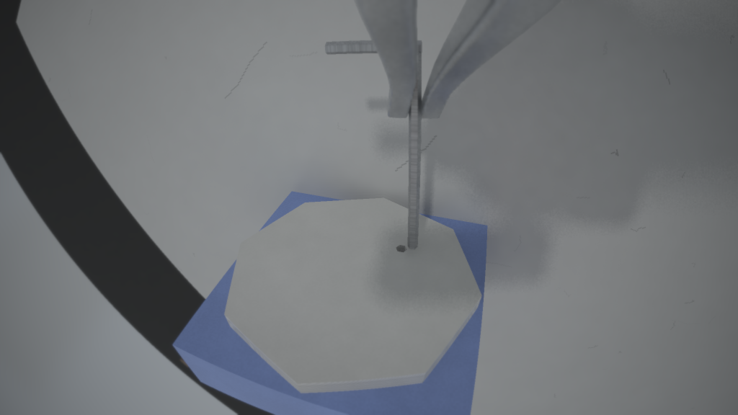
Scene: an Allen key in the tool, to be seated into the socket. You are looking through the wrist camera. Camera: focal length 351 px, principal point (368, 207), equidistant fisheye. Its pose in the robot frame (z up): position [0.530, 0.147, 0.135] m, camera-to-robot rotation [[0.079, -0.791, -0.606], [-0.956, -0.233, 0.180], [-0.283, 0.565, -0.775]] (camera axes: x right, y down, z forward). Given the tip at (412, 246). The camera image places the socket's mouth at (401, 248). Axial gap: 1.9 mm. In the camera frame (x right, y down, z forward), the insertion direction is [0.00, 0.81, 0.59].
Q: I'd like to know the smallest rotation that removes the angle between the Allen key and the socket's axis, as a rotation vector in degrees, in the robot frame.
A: [0, 0, -3]
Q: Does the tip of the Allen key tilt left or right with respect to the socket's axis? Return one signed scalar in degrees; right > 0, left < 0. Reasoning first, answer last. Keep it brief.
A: Tip at (412, 246)
50 mm back along its center line: (414, 125)
If it were straight, that would be at (424, 126)
The difference has a component of 9.3 px left
At about 3.23 px/mm, that's 9.3 / 3.23 = 2.9 mm
Its rear end leans asin(2.9 / 50) = 3° that way, so its tip points right
Answer: 3
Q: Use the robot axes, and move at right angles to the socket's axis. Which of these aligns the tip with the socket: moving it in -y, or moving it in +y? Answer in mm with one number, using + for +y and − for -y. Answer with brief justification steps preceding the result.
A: Move right ≈ -4.3 mm, along [0.08, -0.99, -0.14]
Move away from the camera ≈ 0.4 mm, along [-0.01, 0.14, -0.99]
y: -4.3 × -0.99 + 0.4 × 0.14 = 4.3 mm
Answer: 4.3
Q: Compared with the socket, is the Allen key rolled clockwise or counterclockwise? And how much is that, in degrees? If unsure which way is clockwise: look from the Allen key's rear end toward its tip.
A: Hard to tell from this view: somewhere between 1° clockwise and 33° counterclockwise. I'd look again from closer, or from another side.
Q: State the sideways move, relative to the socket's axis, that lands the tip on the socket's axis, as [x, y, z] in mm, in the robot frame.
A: [-0.3, 4.3, 0.2]
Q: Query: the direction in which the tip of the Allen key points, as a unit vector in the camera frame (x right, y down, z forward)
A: [0.05, 0.81, 0.58]
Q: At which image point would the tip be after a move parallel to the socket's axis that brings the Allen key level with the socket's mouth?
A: (412, 250)
